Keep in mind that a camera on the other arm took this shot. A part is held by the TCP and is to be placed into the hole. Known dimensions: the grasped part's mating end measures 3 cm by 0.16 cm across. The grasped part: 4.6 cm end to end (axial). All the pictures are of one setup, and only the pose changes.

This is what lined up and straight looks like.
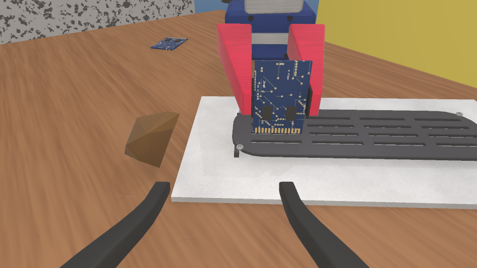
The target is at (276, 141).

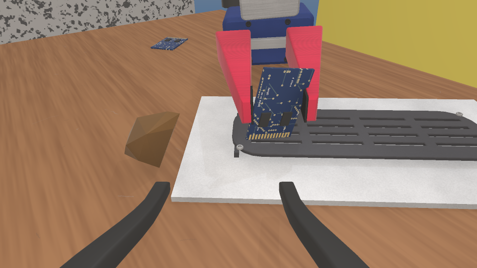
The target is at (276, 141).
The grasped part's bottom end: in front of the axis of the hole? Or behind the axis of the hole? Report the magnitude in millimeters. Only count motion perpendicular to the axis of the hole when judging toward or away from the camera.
In front, 3.8 mm
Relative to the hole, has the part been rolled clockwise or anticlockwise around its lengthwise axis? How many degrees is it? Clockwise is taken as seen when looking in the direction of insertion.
Anticlockwise, 22°
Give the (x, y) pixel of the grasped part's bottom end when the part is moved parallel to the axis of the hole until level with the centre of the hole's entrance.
(267, 144)

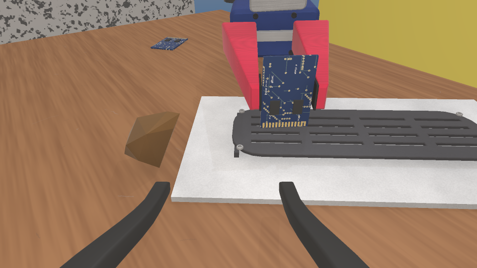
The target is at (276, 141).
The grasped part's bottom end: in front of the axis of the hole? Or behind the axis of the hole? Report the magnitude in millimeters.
Behind, 6.5 mm
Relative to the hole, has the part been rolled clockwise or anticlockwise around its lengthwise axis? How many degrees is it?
Anticlockwise, 6°
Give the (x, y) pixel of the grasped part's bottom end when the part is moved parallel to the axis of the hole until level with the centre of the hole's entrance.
(282, 135)

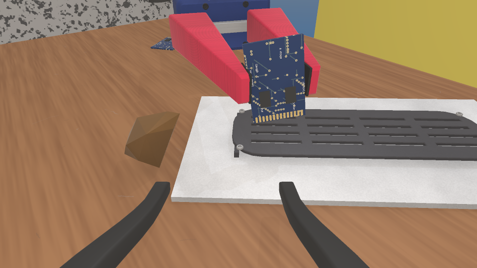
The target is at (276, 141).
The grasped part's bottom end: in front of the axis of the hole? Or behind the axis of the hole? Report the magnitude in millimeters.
In front, 4.7 mm
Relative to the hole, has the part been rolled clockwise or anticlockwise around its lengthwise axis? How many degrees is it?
Anticlockwise, 6°
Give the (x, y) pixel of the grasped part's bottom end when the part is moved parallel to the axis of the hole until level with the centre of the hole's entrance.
(276, 145)

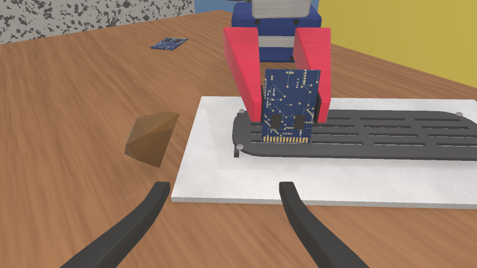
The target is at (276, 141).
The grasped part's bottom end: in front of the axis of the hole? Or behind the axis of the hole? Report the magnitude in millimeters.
In front, 0.3 mm
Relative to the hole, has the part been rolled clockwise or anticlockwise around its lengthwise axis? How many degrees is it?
0°
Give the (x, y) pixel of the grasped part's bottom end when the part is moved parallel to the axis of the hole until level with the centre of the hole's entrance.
(285, 142)

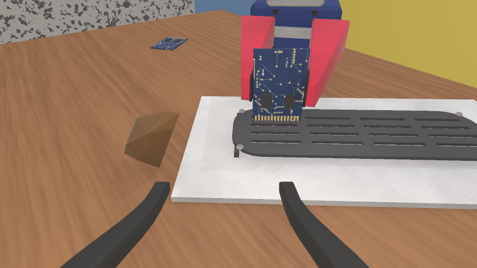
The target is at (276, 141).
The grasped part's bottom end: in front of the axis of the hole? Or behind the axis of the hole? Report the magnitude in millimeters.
Behind, 7.4 mm
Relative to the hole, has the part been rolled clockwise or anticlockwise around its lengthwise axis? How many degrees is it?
0°
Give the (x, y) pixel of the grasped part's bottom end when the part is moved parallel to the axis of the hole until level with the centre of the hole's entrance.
(275, 134)

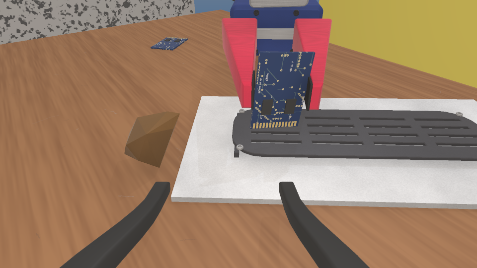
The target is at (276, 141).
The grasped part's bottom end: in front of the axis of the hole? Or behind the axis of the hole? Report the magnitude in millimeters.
In front, 2.1 mm
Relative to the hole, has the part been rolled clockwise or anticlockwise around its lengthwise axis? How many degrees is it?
Anticlockwise, 15°
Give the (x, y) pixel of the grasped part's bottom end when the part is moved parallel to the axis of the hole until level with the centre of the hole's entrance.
(272, 143)

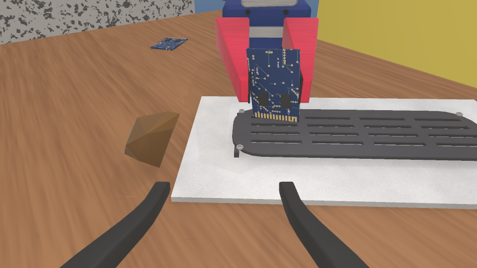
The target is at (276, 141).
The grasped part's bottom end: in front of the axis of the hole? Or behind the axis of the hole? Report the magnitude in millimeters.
Behind, 10.2 mm
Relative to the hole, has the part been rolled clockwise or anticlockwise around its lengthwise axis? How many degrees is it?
Clockwise, 20°
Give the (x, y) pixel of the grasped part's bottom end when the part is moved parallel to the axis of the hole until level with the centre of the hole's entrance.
(274, 132)
